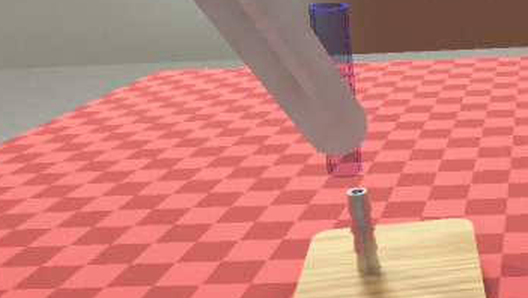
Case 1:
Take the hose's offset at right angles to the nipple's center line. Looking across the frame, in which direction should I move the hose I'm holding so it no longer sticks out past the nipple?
To the right.
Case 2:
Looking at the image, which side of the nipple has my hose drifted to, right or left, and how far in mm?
Left, 2.7 mm
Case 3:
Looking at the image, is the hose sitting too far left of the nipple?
Yes
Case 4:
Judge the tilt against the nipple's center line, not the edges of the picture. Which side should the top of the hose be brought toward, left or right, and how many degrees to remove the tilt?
Left, 3.0°
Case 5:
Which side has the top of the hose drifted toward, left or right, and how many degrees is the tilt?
Right, 3.0°
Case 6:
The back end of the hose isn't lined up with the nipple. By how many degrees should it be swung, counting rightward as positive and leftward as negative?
-3.0°
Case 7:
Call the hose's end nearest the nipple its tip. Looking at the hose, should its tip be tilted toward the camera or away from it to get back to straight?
toward
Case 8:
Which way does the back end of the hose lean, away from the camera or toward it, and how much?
Toward the camera, 4.7 degrees.
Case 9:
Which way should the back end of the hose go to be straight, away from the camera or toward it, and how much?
Away from the camera, 4.7 degrees.
